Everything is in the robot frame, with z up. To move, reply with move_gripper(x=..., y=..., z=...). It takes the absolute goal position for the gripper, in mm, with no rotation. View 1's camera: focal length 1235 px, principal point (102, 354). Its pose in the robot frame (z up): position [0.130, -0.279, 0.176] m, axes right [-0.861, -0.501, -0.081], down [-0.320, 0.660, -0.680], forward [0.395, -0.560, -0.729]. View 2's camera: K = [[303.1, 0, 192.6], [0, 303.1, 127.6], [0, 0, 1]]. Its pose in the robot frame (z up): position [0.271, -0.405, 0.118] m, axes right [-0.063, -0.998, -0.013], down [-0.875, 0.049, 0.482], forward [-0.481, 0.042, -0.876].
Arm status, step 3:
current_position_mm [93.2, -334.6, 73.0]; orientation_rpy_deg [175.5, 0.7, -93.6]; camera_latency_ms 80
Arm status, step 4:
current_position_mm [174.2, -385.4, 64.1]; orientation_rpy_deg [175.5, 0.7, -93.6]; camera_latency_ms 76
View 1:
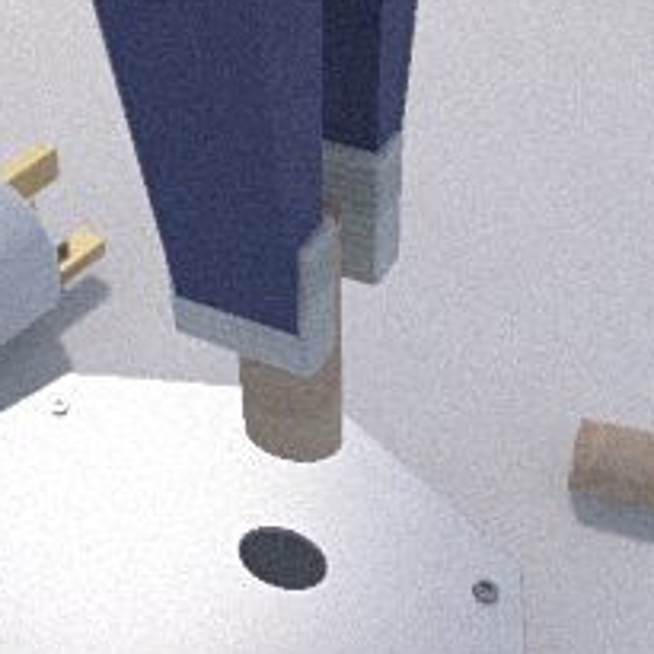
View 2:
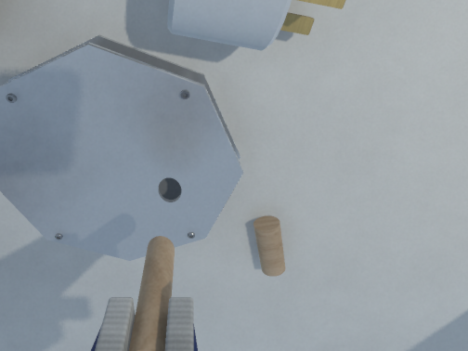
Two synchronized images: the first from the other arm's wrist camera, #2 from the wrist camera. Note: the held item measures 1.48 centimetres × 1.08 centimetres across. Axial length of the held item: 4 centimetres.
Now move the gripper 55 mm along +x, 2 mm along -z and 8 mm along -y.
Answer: move_gripper(x=229.2, y=-393.4, z=62.1)
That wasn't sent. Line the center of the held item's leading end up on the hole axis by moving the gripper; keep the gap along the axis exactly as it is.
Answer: move_gripper(x=175.3, y=-386.3, z=64.1)
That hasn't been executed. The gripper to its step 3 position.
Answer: move_gripper(x=93.2, y=-334.6, z=73.0)
